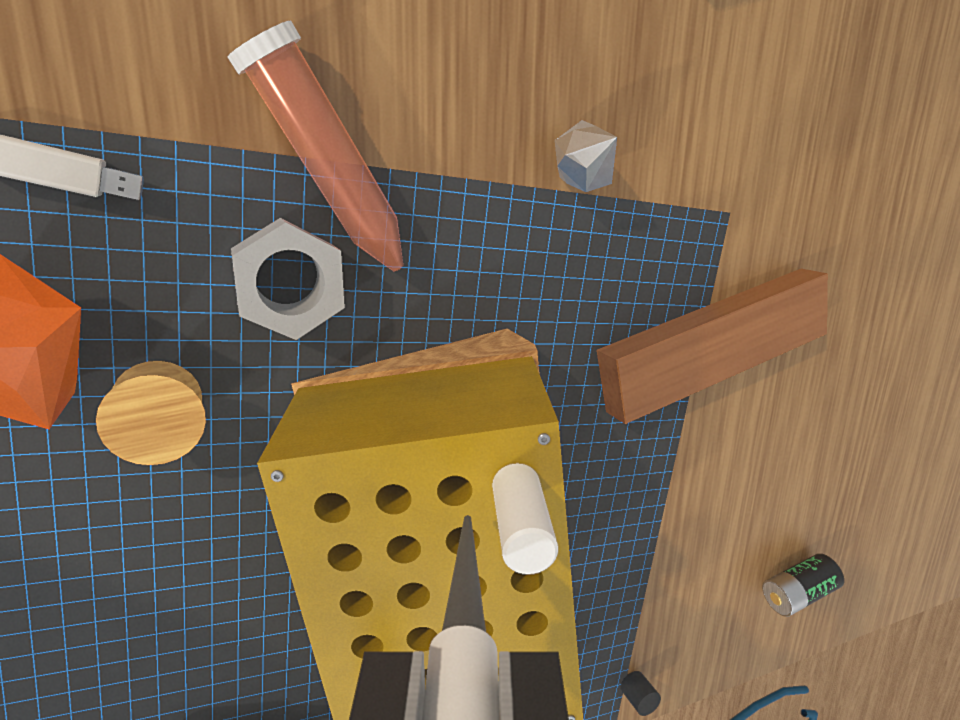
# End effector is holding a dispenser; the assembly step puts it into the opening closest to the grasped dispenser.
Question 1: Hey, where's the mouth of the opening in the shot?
[454, 490]
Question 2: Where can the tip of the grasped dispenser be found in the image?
[467, 518]
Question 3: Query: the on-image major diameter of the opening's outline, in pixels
36 px
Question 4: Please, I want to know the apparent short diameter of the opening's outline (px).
30 px
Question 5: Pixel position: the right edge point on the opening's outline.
[472, 489]
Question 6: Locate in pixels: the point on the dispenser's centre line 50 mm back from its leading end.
[463, 638]
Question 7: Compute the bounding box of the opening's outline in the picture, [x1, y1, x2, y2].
[436, 475, 472, 506]
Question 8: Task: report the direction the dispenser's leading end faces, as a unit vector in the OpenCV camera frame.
[0.00, -0.34, 0.94]
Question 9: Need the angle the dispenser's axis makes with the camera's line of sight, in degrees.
34.8°
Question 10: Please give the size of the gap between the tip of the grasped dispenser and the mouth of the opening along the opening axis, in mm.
15.5 mm
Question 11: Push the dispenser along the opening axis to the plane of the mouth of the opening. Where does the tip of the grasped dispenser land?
[465, 491]
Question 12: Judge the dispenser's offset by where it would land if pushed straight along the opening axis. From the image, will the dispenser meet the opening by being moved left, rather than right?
Yes
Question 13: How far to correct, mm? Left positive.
3.8 mm
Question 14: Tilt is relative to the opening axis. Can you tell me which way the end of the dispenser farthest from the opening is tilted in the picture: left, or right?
Left
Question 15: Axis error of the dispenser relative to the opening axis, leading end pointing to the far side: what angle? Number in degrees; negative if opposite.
+1.1
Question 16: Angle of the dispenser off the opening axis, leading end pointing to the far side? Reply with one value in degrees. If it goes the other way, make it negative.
+1.1
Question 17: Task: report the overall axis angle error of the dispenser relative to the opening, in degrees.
3.6°
